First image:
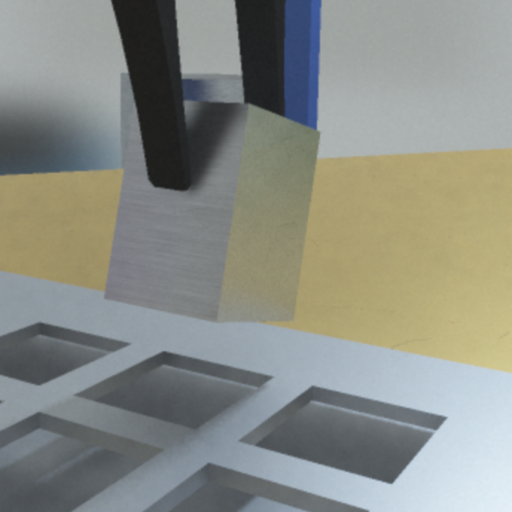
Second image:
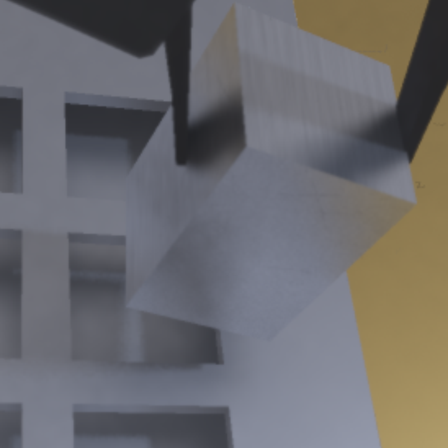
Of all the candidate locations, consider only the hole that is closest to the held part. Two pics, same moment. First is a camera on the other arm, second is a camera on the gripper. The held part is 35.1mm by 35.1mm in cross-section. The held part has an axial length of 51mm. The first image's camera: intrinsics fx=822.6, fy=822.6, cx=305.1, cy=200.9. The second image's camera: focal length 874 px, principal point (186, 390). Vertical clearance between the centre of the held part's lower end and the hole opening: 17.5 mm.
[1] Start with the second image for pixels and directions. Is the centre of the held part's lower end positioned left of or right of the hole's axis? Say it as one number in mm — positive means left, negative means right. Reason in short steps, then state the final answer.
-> Leading end at (197, 259), hole at (144, 297)
Gap along the axis ≈ 17.5 mm
Pushed straight in, it lands at (182, 301)
Its miss has a component of 37.0 px right
Scale that way ≈ 4.12 px/mm
Offset = 37.0 / 4.12 = 9.0 mm
Final answer: -9.0

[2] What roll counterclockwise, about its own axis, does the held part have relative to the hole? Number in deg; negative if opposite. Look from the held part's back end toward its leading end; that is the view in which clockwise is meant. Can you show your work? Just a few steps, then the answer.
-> Across its leading end, its midline runs from (125, 239) to (264, 277)
Matched to the hole, that would run from (126, 243) to (263, 273)
So it's rolled about 3° clockwise
Final answer: -3

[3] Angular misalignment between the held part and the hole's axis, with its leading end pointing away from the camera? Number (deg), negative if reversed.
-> -5

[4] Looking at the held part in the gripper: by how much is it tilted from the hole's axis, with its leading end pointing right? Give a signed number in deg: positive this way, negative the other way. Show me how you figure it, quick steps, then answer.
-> Leading end at (197, 259)
50 mm back along its center line: (321, 106)
If it were straight, that would be at (258, 94)
The difference has a component of 65.0 px right
At about 5.56 px/mm, that's 65.0 / 5.56 = 11.7 mm
Its back end leans asin(11.7 / 50) = 14° that way, so its leading end points left
Final answer: -14
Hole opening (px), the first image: (177, 385)
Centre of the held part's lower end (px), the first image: (201, 310)
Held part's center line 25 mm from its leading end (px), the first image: (215, 214)
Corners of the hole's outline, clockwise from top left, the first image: (72, 395), (163, 350), (274, 376), (195, 429)
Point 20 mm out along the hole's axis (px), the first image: (177, 309)
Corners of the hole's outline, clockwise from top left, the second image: (68, 232), (209, 240), (224, 364), (71, 360)
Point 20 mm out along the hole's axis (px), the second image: (159, 247)
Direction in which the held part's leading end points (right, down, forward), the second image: [-0.44, 0.44, 0.79]
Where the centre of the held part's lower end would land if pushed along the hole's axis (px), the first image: (200, 374)
